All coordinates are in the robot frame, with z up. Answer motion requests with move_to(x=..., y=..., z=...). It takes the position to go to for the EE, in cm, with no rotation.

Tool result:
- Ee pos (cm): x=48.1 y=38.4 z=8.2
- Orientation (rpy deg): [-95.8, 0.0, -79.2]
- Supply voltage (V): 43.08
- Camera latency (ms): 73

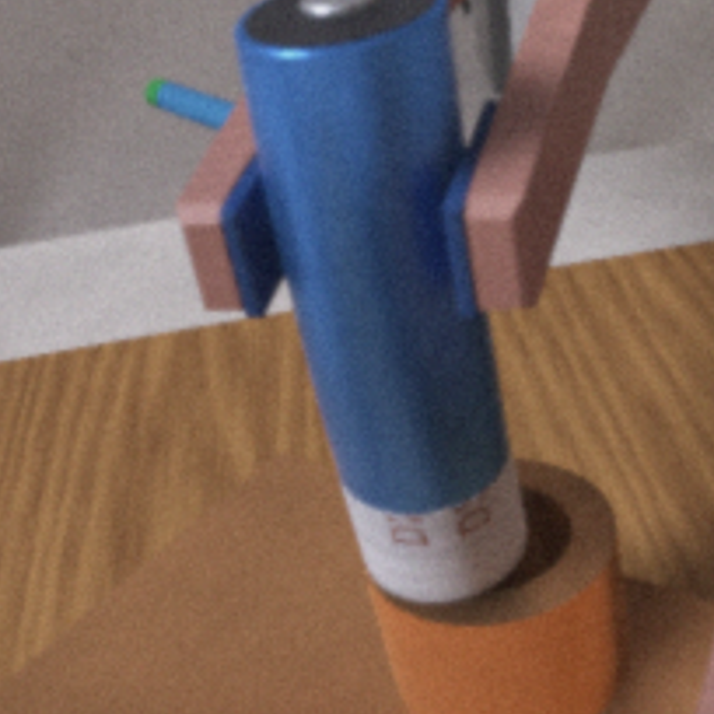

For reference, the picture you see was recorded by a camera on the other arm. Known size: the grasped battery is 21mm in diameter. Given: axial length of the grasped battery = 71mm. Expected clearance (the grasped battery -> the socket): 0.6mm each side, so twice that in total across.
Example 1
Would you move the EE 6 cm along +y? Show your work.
Now at x=48.1 y=38.4 z=8.2
Move by x=0.0 y=6.0 z=0.0
x: 48.1 + 0.0 = 48.1
y: 38.4 + 6.0 = 44.4
z: 8.2 + 0.0 = 8.2
So: move_to(x=48.1, y=44.4, z=8.2)
